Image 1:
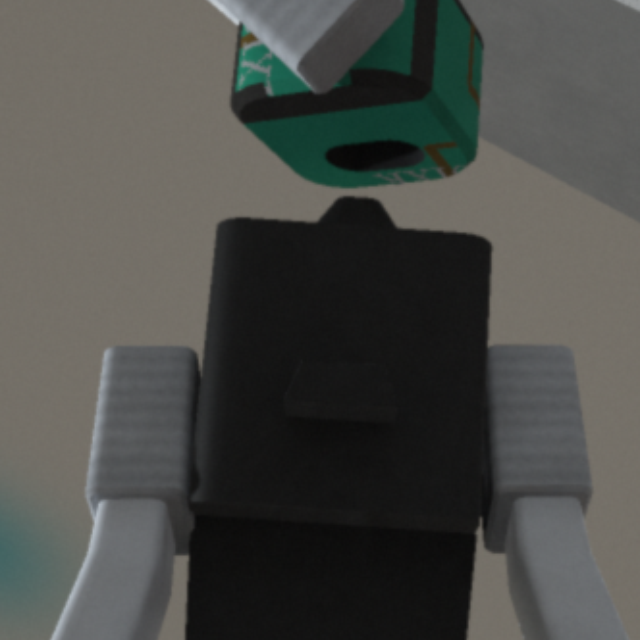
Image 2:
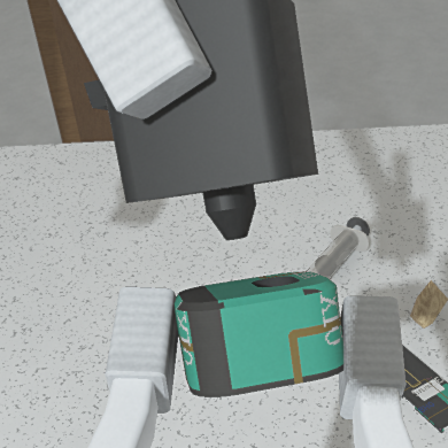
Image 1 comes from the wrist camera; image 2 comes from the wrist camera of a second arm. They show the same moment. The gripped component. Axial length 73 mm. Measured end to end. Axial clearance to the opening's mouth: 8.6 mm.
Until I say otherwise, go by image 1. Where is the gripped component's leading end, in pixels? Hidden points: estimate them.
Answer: (358, 202)
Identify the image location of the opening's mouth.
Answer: (374, 156)
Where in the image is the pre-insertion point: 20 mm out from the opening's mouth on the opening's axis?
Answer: (362, 310)
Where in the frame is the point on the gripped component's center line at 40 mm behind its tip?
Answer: (333, 541)
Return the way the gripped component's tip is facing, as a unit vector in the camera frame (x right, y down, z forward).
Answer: [0.07, -0.96, 0.26]
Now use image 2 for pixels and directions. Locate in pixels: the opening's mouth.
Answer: (275, 281)
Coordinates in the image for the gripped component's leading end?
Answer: (236, 238)
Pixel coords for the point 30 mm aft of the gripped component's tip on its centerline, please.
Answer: (207, 63)
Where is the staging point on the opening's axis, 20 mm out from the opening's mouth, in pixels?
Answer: (260, 169)
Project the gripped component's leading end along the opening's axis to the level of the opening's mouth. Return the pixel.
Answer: (243, 285)
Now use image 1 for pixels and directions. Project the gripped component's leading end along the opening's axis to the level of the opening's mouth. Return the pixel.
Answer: (364, 135)
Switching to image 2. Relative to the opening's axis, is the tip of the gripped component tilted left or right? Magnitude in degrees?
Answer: right, 1 degree
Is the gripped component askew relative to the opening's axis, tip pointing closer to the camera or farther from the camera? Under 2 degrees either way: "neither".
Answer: neither
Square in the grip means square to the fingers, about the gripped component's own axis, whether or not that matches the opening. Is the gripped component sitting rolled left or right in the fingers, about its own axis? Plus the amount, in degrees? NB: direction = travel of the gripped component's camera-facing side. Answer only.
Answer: 0 degrees
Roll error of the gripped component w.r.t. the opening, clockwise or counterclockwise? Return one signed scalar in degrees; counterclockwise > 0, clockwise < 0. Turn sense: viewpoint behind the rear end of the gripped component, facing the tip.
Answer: -24
